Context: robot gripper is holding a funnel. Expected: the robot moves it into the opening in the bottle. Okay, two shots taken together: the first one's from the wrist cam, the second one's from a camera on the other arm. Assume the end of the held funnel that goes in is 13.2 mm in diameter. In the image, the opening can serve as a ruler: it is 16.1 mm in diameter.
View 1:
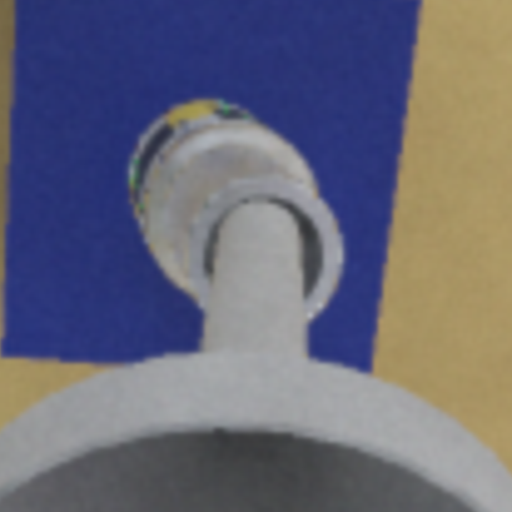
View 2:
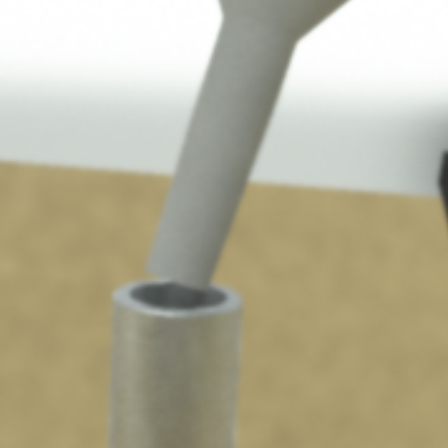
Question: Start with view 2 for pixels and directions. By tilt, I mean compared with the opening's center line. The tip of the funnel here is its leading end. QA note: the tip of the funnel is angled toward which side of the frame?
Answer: Left
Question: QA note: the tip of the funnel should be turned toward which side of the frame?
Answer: Right
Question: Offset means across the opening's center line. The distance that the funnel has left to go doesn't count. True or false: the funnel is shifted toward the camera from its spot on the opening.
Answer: True
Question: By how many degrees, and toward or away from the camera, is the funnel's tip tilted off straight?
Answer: 11 degrees, toward the camera.
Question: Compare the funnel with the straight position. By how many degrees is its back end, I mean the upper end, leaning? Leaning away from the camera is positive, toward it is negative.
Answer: +11°
